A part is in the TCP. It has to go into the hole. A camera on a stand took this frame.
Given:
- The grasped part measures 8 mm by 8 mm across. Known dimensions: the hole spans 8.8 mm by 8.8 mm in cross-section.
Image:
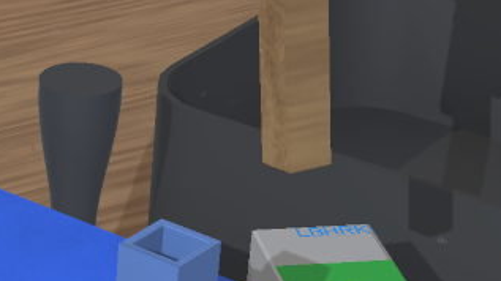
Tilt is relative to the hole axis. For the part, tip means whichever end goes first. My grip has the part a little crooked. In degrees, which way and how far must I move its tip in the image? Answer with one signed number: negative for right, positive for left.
7°

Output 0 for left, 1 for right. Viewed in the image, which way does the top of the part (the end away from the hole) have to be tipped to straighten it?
1

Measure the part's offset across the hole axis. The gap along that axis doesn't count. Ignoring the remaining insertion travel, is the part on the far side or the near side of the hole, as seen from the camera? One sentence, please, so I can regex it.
It is on the far side.

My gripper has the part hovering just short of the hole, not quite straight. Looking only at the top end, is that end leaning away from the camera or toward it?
Away from the camera.

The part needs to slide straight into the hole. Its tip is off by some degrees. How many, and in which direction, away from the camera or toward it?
9 degrees, toward the camera.

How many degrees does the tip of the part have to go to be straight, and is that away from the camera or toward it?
9°, away from the camera

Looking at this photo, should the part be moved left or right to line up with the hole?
It should be moved left.

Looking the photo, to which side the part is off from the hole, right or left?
Right
